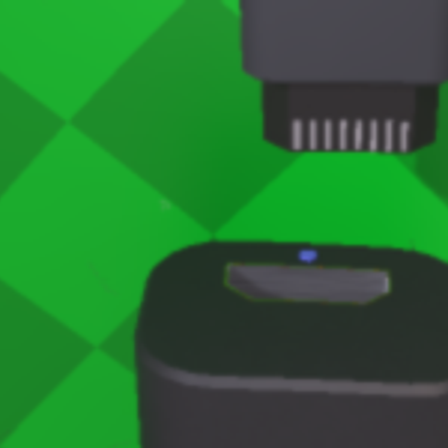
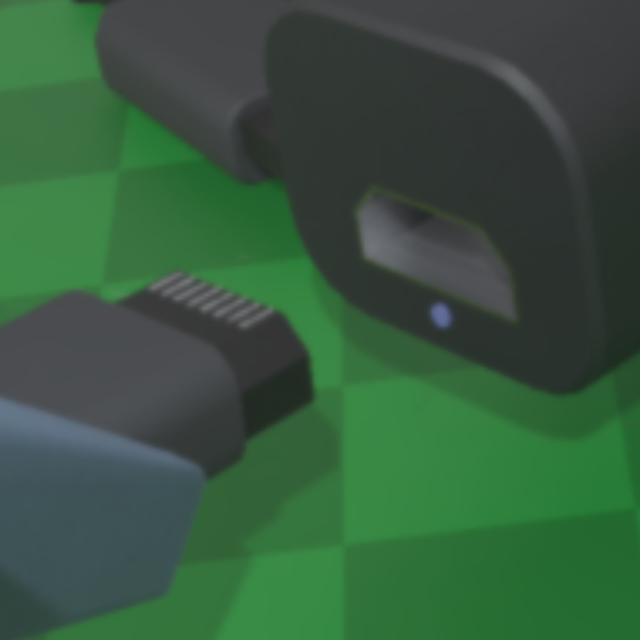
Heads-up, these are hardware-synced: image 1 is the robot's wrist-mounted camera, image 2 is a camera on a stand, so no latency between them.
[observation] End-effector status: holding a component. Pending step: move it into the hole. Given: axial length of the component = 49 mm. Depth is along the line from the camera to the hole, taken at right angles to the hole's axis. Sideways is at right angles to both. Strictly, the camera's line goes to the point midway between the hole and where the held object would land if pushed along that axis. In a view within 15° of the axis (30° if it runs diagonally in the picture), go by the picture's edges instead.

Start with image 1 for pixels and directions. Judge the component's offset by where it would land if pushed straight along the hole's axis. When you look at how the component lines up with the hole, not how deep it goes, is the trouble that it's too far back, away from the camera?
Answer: No
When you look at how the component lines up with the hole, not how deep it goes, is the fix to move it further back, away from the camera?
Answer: Yes
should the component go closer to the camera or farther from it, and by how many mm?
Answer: farther from the camera, 0.9 mm
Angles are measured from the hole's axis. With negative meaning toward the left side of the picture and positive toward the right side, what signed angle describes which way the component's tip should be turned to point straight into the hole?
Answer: -3°
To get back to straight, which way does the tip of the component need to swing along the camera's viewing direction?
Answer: Toward the camera
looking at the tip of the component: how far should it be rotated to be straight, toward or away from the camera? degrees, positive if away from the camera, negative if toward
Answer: -4°
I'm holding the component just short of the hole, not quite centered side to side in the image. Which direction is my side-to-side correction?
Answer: Leftward.
